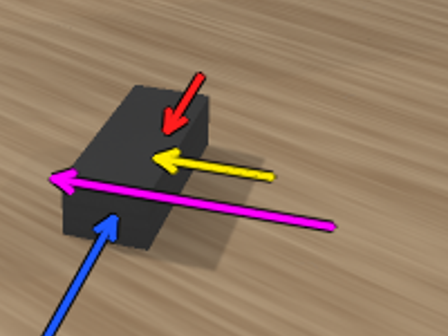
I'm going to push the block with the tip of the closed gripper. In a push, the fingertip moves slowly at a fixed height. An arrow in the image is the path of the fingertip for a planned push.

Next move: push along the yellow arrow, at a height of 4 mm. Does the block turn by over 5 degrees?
Yes.

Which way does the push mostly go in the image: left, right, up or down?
left

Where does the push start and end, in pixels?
From (271, 176) to (157, 158)
